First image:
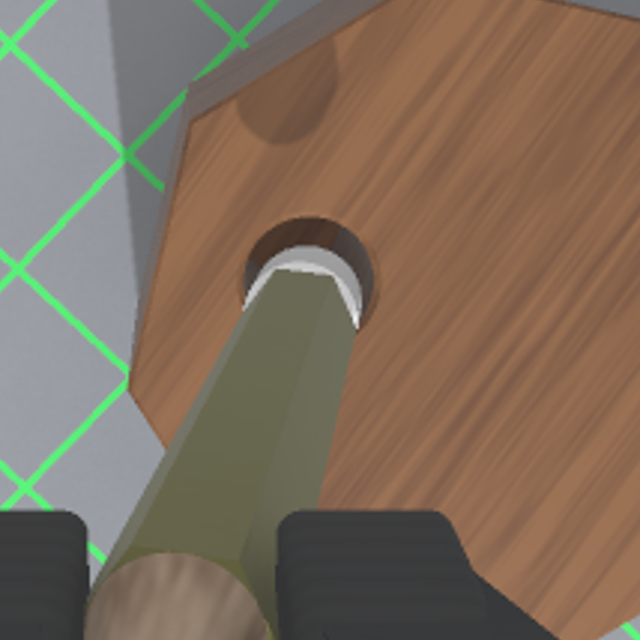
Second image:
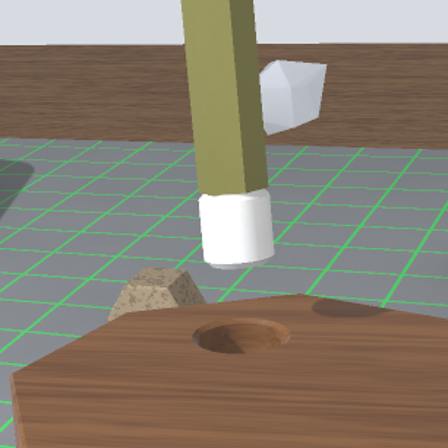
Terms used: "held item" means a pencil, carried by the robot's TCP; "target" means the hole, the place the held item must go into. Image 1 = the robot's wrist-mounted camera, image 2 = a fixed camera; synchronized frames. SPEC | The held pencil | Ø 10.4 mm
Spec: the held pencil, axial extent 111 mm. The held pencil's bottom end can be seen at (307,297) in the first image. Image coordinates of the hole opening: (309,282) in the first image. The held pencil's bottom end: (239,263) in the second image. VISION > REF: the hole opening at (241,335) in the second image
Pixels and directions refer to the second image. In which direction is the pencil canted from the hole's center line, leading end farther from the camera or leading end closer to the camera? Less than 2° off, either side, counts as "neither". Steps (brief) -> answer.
If it were straight, the pencil would be seen about 71° from end-on
It's seen about 79° from end-on
Its rear end leans 79 - 71 = 8° farther from the camera, so its leading end points closer to the camera
Answer: Closer
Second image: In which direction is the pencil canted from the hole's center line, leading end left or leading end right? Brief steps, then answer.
Leading end at (239,263)
30 mm back along its center line: (222,60)
If it were straight, that would be at (232,62)
The difference has a component of 10.9 px left
At about 7.06 px/mm, that's 10.9 / 7.06 = 1.5 mm
Its rear end leans asin(1.5 / 30) = 3° that way, so its leading end points right
Answer: Right
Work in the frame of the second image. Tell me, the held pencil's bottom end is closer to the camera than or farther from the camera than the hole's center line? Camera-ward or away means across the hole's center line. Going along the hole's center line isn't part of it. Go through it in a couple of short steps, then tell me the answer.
Leading end at (239,263), hole at (241,335)
Gap along the axis ≈ 11.2 mm
Pushed straight in, it lands at (242,332)
Its miss has a component of 2.7 px farther from the camera
Scale that way ≈ 2.42 px/mm
Offset = 2.7 / 2.42 = 1.1 mm
Answer: Farther
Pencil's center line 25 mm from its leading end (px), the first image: (286,354)
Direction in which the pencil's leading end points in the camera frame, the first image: [0.14, -0.11, 0.98]
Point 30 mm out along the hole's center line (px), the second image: (234,141)
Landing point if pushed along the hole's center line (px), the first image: (300,276)
